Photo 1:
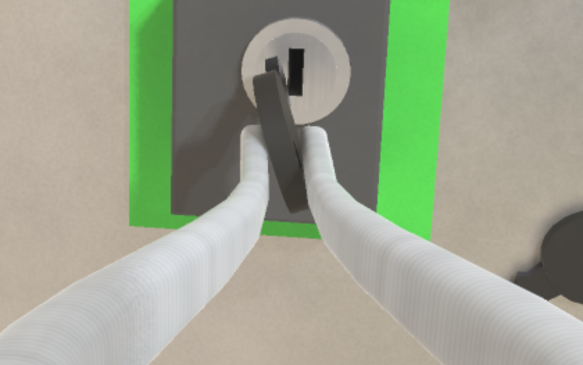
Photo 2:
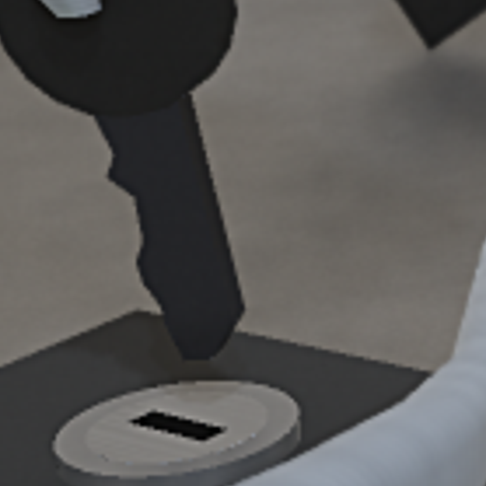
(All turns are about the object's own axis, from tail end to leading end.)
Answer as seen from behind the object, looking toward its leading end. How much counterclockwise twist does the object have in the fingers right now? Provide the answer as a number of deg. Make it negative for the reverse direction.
18
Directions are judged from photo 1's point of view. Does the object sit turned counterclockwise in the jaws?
Yes
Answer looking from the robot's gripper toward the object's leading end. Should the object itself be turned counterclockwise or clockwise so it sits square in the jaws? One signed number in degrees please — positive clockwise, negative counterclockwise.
18
